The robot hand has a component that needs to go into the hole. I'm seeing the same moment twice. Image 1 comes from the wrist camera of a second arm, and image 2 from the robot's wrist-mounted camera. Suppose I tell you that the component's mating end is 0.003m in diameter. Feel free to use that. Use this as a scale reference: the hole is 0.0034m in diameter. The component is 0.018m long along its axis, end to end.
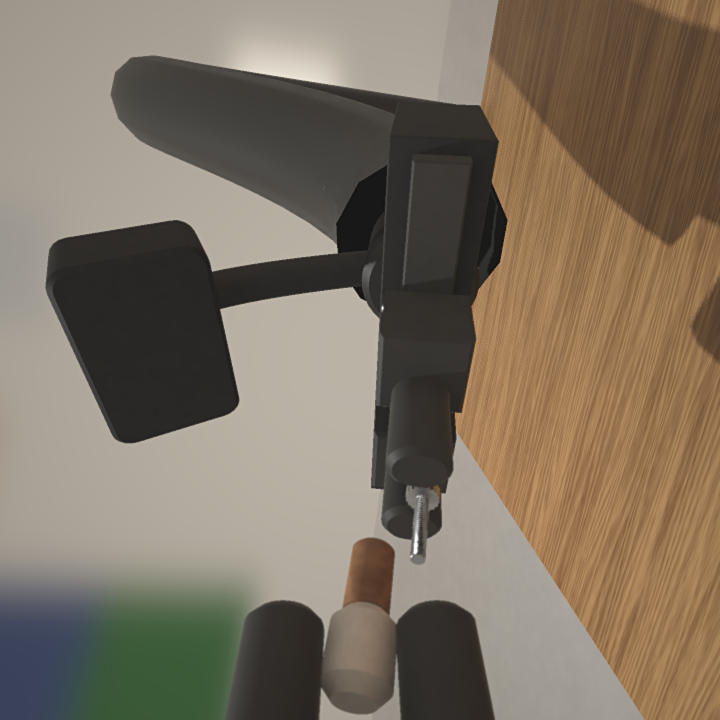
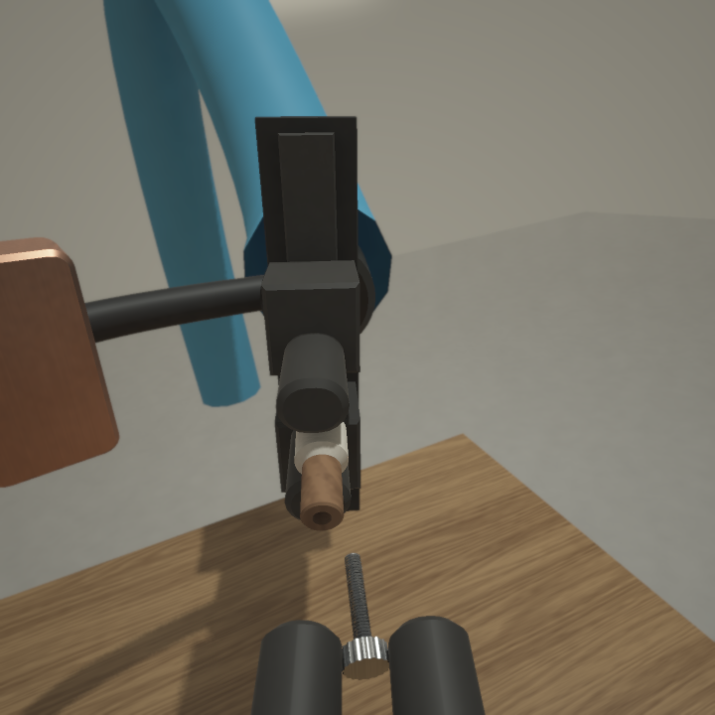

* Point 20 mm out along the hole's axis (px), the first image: [384, 467]
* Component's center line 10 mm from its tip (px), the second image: [359, 614]
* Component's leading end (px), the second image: [352, 557]
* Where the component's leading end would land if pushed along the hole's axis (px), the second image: [351, 545]
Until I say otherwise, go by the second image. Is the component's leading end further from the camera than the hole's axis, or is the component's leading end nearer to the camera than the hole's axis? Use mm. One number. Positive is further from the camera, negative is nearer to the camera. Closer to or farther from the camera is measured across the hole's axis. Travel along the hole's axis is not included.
8.0
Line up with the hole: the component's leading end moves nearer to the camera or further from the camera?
Nearer
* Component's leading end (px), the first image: [417, 559]
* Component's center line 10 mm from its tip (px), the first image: [420, 518]
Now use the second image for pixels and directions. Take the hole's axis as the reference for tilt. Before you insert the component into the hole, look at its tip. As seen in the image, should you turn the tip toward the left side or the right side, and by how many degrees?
The right side, 3 degrees
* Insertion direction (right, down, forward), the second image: [-0.07, -0.55, 0.83]
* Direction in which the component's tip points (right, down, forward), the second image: [-0.13, -0.57, 0.81]
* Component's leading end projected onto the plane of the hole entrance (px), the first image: [417, 572]
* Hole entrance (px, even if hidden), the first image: [373, 549]
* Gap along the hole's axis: 2.5 mm
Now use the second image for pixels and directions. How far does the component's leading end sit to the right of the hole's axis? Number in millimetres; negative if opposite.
5.0
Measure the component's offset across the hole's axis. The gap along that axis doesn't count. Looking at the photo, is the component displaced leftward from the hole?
No
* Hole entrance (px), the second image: [322, 518]
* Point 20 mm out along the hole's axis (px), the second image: [323, 639]
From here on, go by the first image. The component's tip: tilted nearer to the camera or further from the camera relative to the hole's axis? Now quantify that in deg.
Nearer, 3 degrees
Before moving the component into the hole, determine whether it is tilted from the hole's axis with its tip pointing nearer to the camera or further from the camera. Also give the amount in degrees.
Nearer, 3 degrees
